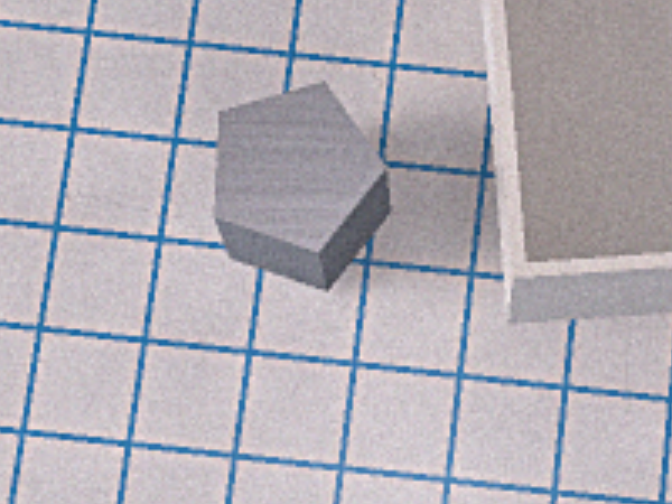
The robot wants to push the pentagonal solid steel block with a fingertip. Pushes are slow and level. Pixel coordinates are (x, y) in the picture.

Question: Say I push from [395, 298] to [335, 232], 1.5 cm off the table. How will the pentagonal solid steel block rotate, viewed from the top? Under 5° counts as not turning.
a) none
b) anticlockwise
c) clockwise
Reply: a
